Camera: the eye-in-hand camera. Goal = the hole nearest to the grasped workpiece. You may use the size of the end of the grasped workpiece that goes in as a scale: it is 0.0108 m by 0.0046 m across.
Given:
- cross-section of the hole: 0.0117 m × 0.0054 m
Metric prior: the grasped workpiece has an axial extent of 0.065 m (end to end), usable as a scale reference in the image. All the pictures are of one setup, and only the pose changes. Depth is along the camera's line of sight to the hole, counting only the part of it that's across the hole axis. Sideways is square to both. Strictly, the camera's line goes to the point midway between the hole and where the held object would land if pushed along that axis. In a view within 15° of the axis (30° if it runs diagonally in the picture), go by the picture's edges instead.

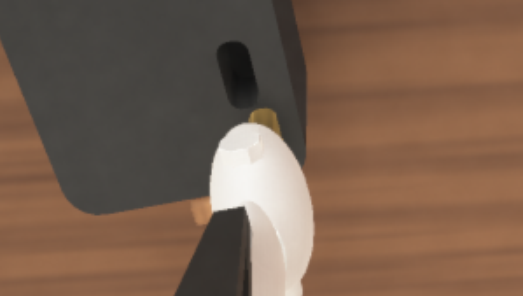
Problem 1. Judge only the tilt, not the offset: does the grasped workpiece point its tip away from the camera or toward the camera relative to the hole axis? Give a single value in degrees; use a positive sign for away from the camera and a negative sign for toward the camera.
0

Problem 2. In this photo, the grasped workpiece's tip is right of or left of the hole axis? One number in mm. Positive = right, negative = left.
6

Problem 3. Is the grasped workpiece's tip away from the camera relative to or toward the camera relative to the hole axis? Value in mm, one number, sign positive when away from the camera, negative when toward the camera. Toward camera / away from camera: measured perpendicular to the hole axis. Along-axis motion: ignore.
10

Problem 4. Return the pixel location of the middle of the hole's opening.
[238, 75]

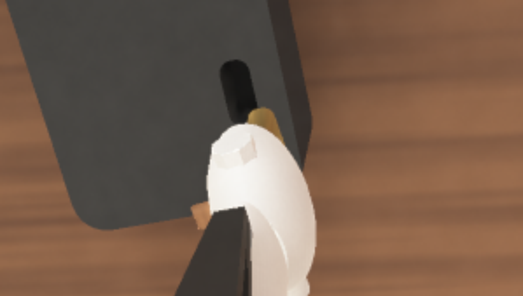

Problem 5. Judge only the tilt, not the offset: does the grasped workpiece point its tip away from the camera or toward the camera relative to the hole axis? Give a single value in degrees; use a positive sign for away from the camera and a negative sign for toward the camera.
-9

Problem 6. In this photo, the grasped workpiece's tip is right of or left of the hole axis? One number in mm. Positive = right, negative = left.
7

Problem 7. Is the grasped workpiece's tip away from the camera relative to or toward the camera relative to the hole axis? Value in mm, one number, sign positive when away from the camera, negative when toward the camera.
2

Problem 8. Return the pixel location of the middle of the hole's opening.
[239, 93]

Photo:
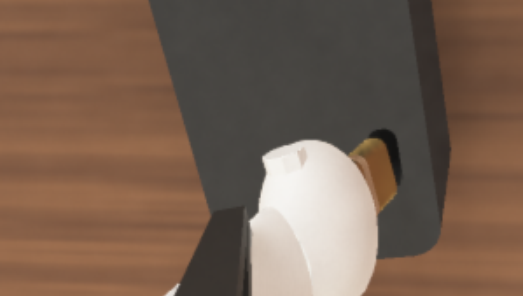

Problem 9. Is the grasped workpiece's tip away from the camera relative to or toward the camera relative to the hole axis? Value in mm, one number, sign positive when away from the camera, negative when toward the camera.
-4

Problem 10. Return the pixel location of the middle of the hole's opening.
[385, 159]

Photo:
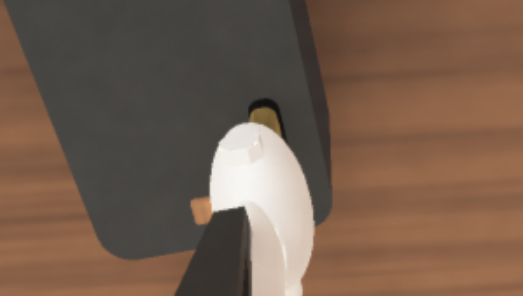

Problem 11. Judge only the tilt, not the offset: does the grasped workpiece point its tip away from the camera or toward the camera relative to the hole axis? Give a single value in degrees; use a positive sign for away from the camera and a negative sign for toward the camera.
0

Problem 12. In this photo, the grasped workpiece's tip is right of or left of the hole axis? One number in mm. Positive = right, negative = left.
0

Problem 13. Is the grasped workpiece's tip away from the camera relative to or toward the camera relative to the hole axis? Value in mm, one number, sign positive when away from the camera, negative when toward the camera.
0

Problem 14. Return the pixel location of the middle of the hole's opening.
[268, 130]

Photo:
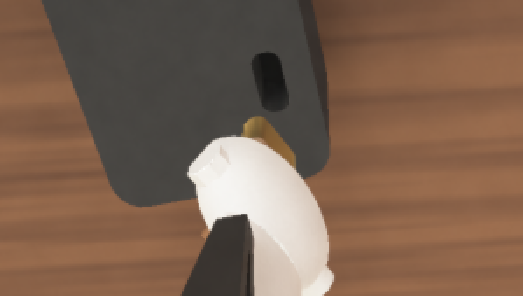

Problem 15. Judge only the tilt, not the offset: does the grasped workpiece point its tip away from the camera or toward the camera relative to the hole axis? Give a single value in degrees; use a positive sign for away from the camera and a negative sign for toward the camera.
1

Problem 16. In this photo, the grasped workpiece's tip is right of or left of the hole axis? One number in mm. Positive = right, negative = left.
1

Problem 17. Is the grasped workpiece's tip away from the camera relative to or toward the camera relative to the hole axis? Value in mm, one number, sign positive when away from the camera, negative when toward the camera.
2

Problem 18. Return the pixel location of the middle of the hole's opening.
[270, 82]

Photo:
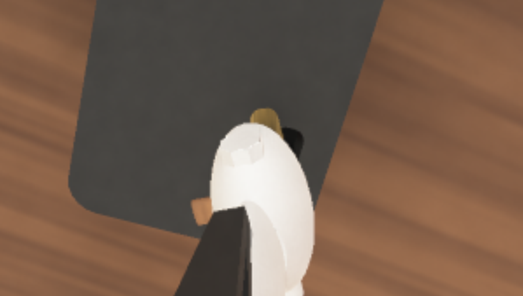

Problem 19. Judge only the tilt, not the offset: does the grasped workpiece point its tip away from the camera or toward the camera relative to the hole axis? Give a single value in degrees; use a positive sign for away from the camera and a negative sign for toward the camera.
0

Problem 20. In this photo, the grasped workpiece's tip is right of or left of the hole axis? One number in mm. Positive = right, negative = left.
-3

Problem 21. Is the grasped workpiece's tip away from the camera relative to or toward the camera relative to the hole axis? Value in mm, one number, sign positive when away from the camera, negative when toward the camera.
-6

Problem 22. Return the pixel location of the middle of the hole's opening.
[283, 157]

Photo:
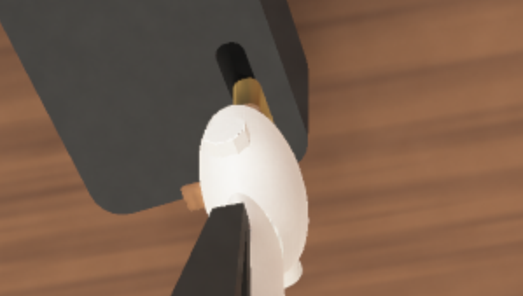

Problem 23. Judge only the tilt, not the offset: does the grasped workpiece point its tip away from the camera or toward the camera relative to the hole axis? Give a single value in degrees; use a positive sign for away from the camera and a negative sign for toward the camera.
-5

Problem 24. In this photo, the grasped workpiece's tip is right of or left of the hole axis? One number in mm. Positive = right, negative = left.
3

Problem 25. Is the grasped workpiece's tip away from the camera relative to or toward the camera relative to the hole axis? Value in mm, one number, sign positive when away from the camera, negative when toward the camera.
-2

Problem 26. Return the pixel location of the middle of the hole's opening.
[237, 73]

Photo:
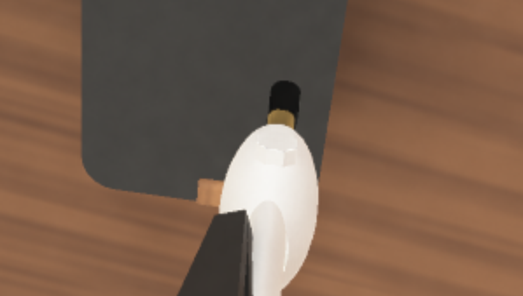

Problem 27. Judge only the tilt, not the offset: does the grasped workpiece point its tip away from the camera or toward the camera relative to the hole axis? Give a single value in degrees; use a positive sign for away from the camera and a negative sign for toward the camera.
0

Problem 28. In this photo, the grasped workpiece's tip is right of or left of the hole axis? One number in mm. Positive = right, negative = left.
0

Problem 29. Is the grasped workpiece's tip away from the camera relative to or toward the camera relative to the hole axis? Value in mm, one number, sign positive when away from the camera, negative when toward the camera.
0

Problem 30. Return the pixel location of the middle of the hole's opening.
[283, 111]
